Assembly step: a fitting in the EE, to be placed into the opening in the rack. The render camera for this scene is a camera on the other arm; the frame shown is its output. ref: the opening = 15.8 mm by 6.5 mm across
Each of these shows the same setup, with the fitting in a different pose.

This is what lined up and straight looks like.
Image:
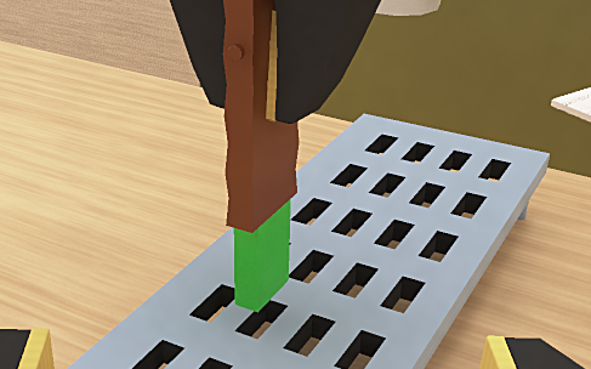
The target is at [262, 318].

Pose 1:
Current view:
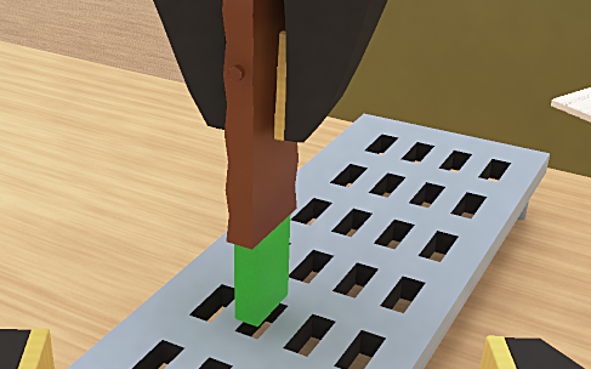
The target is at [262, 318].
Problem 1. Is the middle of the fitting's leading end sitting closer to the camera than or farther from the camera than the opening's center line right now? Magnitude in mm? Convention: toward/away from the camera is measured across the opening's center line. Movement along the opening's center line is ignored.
0.0 mm
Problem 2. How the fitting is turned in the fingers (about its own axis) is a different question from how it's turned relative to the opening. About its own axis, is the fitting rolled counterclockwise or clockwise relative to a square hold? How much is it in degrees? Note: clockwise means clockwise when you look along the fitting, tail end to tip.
9 degrees clockwise
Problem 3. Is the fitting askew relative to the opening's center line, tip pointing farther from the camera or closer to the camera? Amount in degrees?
0 degrees
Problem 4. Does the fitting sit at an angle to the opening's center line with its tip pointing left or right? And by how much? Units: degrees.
0 degrees

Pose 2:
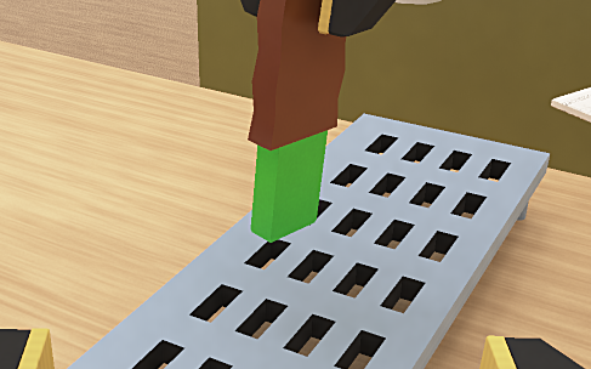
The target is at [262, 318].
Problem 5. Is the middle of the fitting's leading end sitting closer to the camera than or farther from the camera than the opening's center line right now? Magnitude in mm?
0.7 mm closer
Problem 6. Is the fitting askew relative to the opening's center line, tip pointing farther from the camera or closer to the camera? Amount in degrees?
1 degree closer
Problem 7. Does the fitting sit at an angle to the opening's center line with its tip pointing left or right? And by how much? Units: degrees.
4 degrees left

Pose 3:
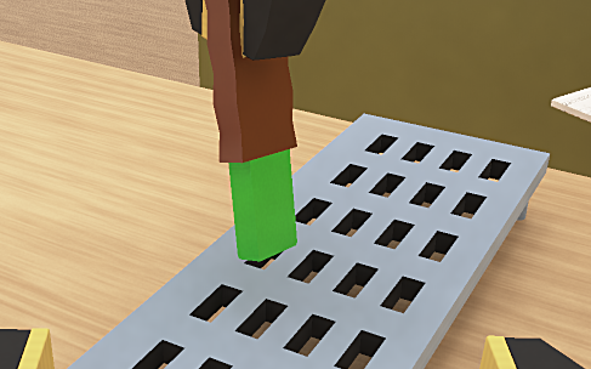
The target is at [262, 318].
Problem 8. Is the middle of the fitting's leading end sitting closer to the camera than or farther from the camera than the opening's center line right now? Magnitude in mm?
2.3 mm farther
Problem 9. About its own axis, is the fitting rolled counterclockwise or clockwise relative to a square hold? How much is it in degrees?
22 degrees counterclockwise
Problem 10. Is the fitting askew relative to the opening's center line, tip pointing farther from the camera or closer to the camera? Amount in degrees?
17 degrees closer
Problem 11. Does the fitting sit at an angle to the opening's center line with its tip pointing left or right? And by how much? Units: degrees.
6 degrees right
